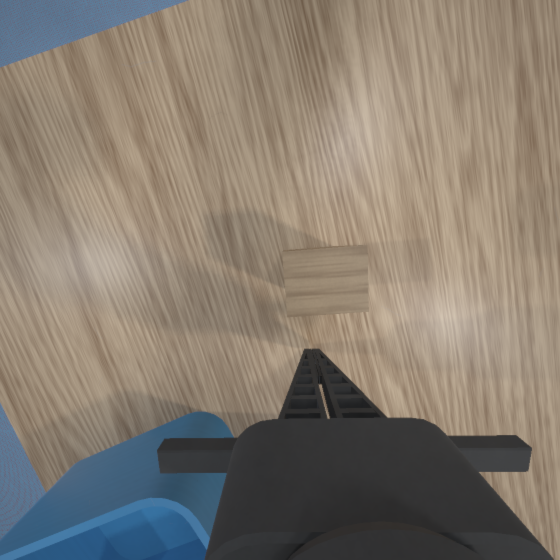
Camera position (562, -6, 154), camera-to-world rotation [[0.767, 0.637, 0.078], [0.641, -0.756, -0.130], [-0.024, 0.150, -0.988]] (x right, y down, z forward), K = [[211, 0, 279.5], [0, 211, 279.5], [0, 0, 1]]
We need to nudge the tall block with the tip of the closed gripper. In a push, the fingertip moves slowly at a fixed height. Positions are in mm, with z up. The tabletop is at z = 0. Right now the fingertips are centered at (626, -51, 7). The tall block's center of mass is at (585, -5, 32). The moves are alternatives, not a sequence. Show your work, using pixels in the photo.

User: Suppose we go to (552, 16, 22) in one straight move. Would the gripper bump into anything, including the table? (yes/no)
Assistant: Path of the gripper's tip: (311, 352) to (294, 208)
Height above the table: 7 mm to 22 mm
After 42 mm, a finger hits the tall block at (287, 316).
Answer: yes

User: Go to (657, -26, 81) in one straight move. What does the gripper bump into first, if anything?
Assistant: Path of the gripper's tip: (311, 352) to (437, 446)
Height above the table: 7 mm to 81 mm
Nothing is in the way.
Answer: Nothing
